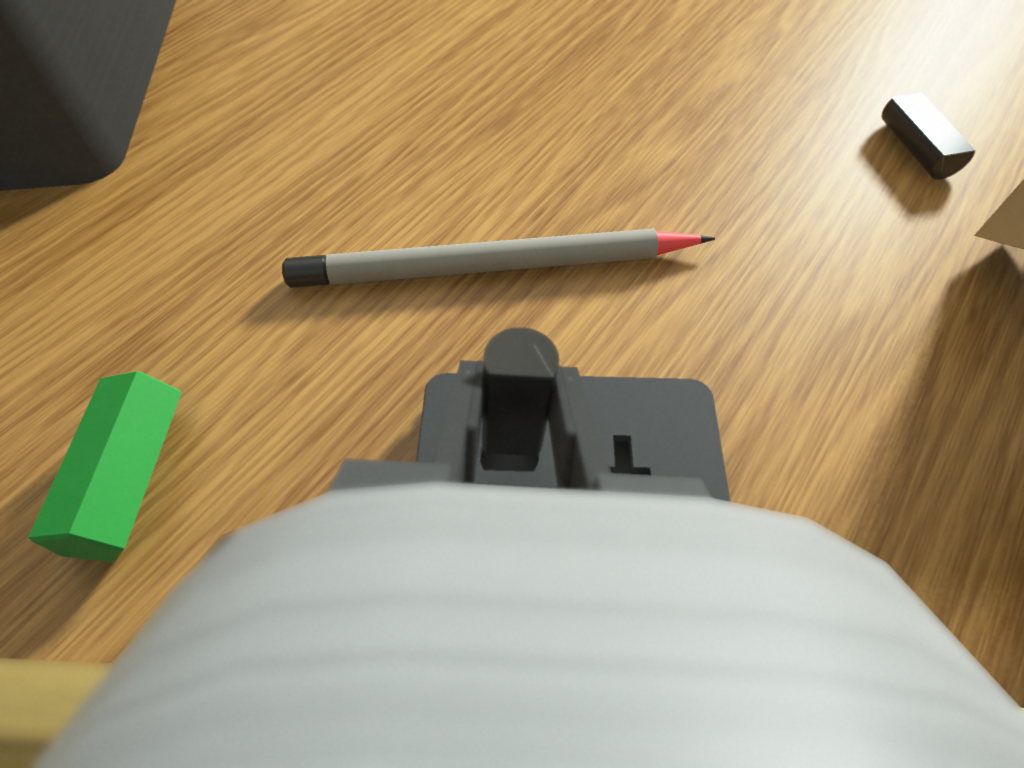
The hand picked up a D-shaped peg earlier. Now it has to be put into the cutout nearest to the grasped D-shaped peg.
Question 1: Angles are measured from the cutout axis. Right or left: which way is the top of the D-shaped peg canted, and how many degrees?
Right, 3 degrees

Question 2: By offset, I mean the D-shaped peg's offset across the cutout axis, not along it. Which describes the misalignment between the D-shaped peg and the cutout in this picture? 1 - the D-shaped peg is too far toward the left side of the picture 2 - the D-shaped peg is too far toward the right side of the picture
2

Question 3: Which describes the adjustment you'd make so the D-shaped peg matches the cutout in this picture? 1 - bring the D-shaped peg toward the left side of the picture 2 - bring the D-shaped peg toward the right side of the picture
1
